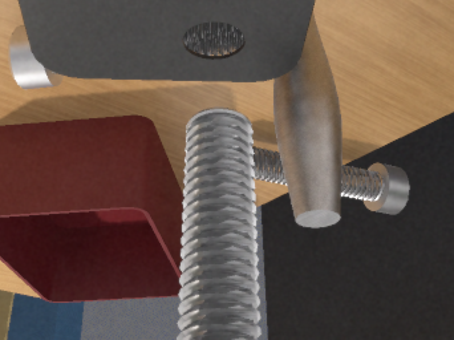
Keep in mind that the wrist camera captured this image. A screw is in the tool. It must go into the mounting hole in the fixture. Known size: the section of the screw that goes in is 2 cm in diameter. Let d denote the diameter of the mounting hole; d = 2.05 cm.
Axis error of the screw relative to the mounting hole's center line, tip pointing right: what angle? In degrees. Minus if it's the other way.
1

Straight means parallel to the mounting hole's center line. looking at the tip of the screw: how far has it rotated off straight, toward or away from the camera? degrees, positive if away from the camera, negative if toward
+7°
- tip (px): [219, 125]
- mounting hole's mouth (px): [214, 41]
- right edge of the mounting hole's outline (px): [245, 40]
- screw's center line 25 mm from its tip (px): [219, 200]
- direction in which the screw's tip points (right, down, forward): [0.00, -0.71, 0.71]
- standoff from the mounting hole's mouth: 31.2 mm
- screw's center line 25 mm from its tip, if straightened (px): [220, 205]
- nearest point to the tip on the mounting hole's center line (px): [214, 126]
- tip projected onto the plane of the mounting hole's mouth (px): [218, 41]
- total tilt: 7°
